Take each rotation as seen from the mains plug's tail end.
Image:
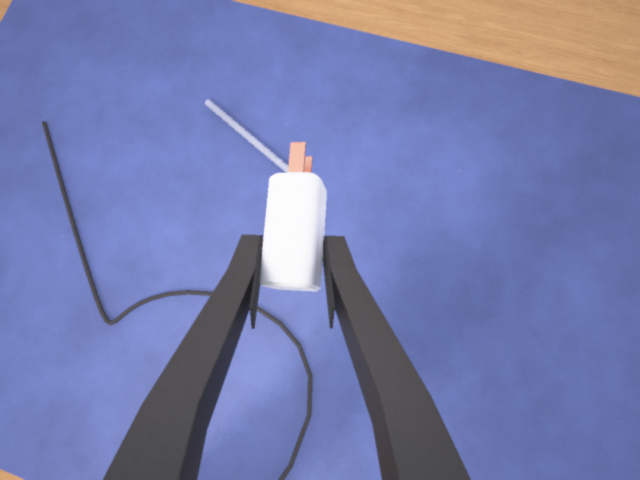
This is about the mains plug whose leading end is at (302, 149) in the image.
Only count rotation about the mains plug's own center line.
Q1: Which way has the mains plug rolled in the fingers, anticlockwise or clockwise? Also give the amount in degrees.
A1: anticlockwise, 16°
